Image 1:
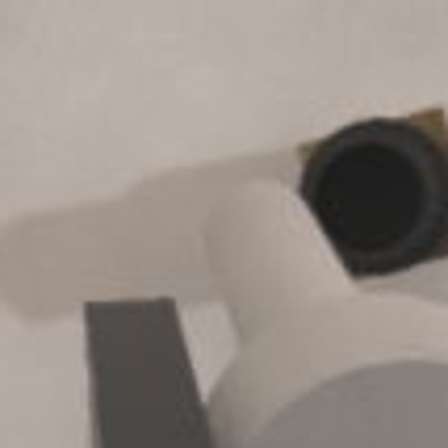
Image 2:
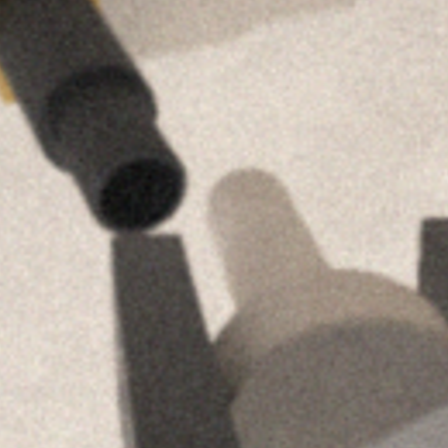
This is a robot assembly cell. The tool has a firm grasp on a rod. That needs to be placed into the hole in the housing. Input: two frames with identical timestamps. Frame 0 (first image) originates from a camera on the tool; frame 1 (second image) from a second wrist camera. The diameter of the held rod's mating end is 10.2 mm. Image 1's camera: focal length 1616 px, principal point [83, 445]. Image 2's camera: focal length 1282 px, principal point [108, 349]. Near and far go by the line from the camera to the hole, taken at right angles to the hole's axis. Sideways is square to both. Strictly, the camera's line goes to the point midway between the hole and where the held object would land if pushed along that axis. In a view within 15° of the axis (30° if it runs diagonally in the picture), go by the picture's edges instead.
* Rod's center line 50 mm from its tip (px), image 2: [333, 400]
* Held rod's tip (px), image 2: [247, 209]
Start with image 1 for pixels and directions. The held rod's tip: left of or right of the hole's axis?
Left
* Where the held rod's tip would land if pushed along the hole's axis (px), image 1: [270, 231]
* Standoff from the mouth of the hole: 11.2 mm
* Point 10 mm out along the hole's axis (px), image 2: [166, 239]
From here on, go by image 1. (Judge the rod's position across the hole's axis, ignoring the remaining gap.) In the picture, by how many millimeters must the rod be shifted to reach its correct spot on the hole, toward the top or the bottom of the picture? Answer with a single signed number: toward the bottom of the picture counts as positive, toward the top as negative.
-3.3 mm
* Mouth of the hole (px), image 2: [139, 194]
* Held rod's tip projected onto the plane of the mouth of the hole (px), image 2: [213, 160]
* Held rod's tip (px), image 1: [257, 234]
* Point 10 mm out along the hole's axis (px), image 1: [363, 198]
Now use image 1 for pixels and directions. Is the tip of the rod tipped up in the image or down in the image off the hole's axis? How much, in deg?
Up, 16°
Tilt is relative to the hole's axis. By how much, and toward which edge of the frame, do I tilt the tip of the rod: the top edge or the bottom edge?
16° toward the bottom edge
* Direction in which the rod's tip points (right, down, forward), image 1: [-0.04, -0.41, 0.91]
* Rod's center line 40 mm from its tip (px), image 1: [338, 402]
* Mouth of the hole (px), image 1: [368, 198]
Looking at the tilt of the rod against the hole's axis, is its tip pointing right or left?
Left
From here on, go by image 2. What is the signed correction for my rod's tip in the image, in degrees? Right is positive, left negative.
-5°
